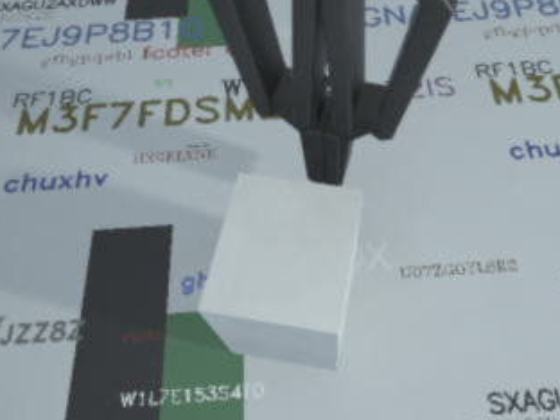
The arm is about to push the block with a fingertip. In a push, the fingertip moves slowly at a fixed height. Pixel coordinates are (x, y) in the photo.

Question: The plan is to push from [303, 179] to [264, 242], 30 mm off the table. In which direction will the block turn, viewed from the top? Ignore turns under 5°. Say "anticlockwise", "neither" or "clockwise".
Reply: anticlockwise
